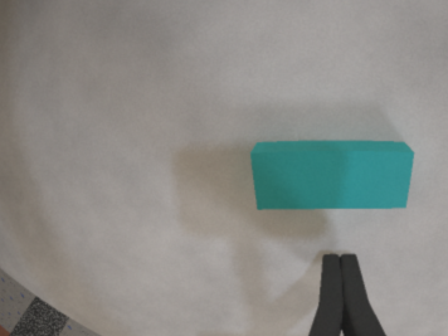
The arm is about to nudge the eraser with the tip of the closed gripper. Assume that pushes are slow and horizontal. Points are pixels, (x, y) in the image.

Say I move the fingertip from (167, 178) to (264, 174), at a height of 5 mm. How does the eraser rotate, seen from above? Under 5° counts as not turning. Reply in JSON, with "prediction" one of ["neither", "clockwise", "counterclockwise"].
{"prediction": "neither"}

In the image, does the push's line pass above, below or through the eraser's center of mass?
Through it

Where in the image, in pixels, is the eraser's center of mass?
(332, 174)
